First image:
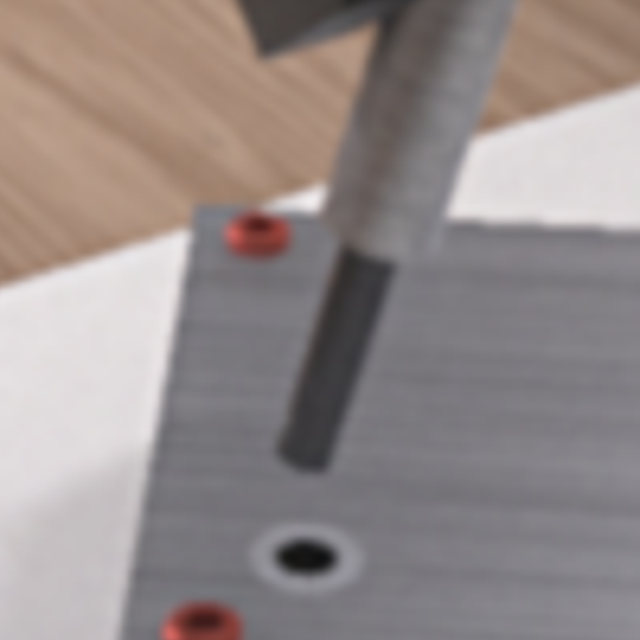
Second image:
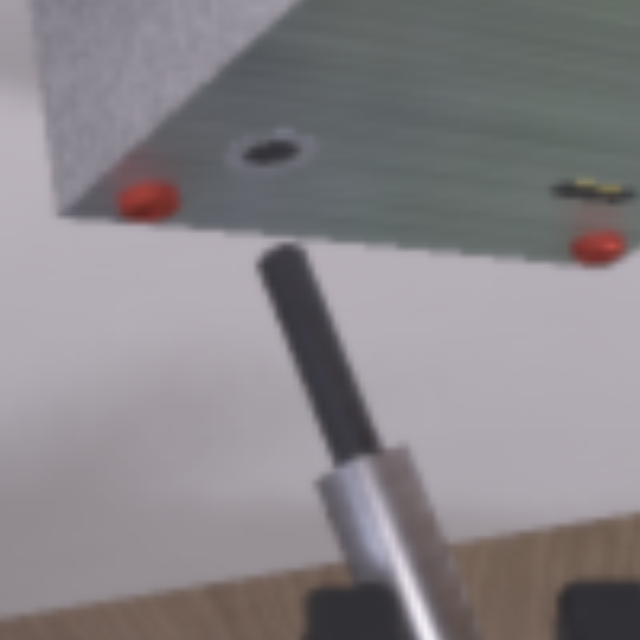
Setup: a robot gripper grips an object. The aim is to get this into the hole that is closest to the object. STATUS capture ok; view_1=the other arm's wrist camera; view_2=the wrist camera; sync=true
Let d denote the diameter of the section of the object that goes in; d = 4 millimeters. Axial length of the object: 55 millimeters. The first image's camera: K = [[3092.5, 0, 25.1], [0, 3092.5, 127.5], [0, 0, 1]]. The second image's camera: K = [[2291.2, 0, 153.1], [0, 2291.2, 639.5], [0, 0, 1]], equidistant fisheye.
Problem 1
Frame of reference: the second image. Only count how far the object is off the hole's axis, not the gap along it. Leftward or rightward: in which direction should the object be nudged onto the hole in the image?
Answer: Rightward

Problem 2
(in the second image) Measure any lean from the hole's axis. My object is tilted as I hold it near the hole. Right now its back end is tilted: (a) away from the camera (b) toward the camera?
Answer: a

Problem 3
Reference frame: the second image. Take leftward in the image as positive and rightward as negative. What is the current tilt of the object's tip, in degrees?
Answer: 12°
